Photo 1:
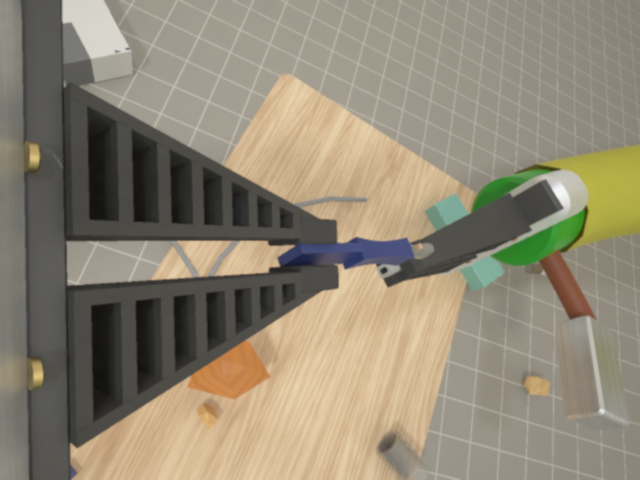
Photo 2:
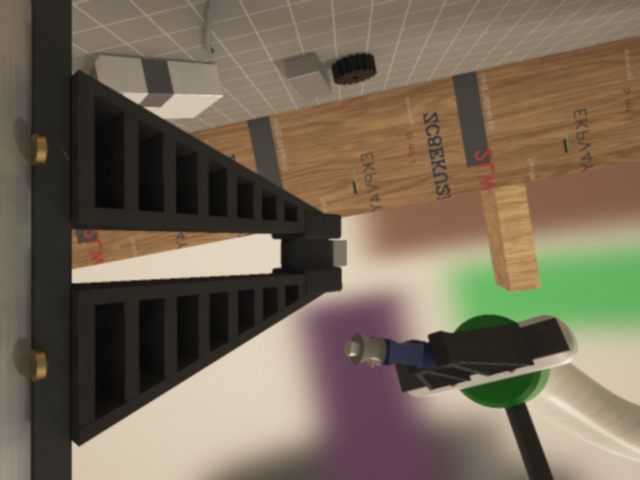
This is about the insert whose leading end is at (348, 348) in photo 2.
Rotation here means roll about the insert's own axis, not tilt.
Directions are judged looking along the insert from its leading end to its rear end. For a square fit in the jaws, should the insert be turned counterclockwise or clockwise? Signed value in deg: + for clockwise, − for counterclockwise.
-22
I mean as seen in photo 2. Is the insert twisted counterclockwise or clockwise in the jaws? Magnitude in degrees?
22° clockwise
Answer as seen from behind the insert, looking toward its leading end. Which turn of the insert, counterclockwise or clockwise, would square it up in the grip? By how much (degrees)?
22° clockwise
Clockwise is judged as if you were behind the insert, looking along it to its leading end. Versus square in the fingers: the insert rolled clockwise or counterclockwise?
counterclockwise
